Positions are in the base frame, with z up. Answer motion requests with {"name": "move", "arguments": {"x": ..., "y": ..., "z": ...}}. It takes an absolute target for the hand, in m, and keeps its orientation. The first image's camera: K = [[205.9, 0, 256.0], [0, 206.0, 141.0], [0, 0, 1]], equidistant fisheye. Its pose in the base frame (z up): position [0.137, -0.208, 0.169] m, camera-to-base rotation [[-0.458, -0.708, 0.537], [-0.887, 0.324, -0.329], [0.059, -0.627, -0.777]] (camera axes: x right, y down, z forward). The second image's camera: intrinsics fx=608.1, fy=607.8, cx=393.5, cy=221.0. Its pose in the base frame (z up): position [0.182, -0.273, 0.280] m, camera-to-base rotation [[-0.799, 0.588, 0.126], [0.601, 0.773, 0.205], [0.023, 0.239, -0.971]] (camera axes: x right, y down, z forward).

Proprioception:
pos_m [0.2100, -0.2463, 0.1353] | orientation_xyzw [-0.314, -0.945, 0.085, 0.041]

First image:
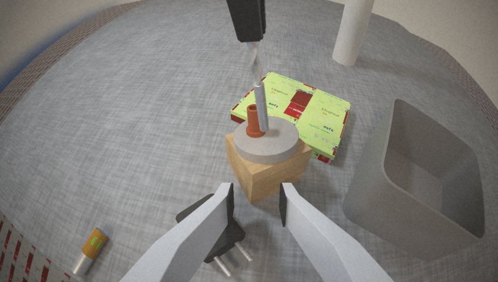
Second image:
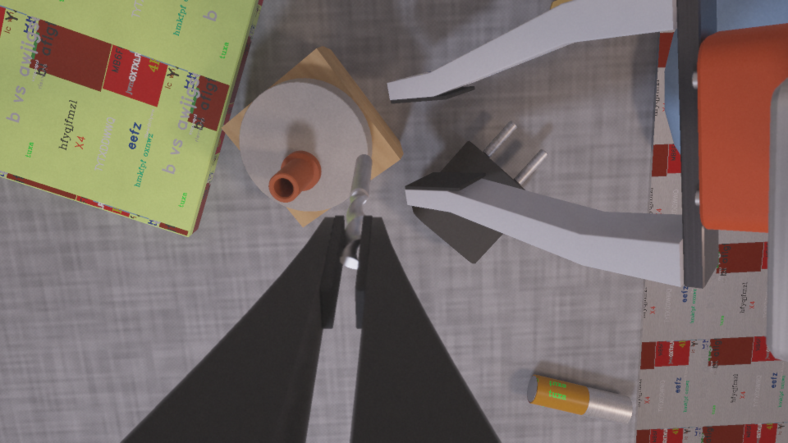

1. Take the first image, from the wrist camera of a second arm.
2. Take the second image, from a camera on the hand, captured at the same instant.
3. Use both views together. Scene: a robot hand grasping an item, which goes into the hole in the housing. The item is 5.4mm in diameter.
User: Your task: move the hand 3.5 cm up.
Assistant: {"name": "move", "arguments": {"x": 0.2100, "y": -0.2463, "z": 0.1703}}
